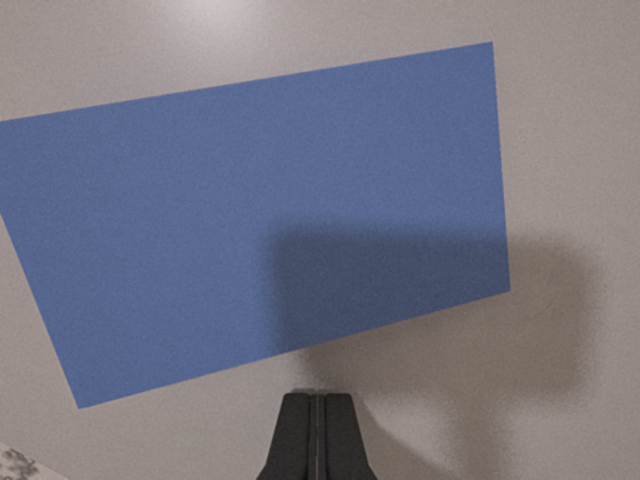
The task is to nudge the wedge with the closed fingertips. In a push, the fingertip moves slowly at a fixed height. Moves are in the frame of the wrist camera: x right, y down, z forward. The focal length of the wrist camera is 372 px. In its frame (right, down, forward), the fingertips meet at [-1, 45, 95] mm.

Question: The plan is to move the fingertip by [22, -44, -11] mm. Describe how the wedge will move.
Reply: It slides, and turns counterclockwise by about 25° (seen from above).

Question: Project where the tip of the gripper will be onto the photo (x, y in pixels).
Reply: [414, 242]

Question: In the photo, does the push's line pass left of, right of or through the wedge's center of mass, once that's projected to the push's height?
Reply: Right of it
